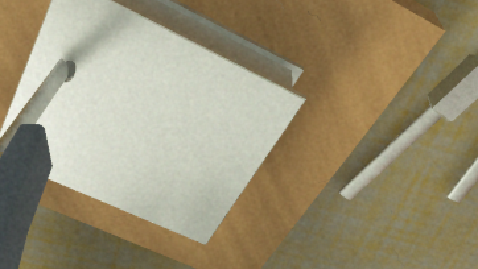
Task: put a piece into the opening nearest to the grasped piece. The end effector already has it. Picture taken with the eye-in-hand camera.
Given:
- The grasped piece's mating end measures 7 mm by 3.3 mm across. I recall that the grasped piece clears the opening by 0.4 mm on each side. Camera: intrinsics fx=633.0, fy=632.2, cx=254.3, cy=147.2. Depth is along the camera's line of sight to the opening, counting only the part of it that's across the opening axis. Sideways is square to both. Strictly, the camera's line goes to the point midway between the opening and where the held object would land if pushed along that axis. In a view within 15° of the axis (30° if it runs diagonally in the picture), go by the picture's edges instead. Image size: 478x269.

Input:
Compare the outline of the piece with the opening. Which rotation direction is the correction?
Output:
Clockwise

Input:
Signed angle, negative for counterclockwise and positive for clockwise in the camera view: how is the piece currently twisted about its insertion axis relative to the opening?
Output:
-25°

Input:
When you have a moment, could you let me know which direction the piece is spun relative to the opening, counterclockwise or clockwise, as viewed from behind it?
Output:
Counterclockwise

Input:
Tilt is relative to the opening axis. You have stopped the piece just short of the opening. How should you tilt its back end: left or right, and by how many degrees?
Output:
Right, 2°

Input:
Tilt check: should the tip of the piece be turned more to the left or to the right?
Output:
left

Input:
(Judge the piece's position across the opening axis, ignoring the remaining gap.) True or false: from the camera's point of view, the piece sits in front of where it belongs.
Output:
True

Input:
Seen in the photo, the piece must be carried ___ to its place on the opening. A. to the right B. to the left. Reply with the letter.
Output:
A
